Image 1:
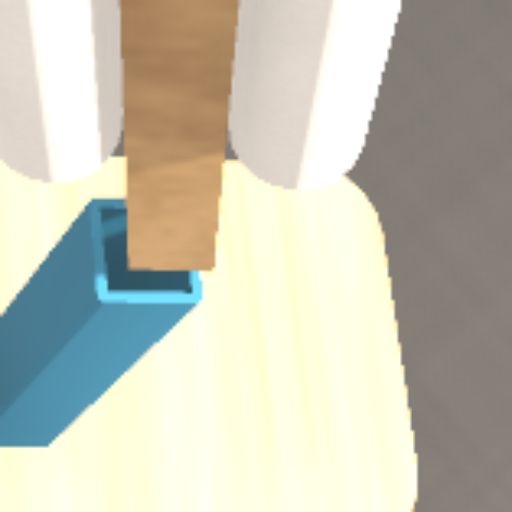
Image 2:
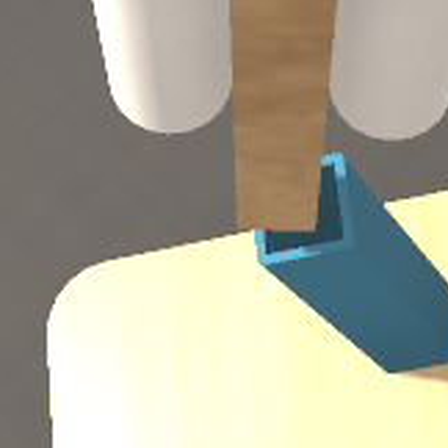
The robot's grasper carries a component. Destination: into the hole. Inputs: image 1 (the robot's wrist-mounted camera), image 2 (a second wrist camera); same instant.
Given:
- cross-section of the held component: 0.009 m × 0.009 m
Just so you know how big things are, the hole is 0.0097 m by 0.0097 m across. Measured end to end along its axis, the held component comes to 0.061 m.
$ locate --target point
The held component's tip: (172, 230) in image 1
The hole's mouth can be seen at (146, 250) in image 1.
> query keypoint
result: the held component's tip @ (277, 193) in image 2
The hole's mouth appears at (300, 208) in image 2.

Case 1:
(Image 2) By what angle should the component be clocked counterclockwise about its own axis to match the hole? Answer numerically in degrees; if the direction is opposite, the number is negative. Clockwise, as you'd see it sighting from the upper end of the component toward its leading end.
8
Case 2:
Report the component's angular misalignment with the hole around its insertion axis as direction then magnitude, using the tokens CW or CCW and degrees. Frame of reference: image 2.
CW 8
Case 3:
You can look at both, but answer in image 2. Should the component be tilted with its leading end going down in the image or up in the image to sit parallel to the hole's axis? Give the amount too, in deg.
Up, 1 degree
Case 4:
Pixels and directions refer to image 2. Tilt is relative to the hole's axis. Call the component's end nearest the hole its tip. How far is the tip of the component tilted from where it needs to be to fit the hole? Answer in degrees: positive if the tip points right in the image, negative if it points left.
-19°
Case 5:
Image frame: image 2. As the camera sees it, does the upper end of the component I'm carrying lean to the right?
Yes
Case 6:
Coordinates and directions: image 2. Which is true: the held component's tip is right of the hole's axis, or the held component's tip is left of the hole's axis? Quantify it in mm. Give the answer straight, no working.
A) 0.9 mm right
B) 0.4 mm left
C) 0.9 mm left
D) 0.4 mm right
C
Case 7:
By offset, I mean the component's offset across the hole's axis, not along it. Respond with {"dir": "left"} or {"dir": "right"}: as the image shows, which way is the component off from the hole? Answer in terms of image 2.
{"dir": "left"}
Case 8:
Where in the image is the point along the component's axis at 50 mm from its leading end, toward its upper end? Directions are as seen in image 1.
(179, 7)
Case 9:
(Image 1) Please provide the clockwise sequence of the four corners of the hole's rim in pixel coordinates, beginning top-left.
(99, 207), (183, 210), (192, 292), (107, 291)
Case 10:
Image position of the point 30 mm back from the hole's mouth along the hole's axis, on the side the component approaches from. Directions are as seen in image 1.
(247, 138)
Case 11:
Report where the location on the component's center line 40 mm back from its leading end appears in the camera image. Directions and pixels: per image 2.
(281, 45)
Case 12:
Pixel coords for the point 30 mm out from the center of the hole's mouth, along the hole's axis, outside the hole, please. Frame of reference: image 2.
(213, 121)
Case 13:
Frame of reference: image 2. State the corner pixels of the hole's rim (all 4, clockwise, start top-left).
(258, 179), (334, 163), (343, 239), (266, 254)
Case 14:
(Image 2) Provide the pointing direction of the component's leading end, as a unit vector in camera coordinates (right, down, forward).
[0.01, 0.34, 0.94]
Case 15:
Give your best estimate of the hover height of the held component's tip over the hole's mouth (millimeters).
6.1 mm
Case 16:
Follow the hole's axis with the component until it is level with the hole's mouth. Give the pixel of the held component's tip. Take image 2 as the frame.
(293, 209)
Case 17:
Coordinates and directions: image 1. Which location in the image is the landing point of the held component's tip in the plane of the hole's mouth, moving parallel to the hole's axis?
(153, 250)
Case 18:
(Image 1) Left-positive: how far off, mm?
-0.9 mm
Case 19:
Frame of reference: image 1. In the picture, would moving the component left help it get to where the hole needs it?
Yes
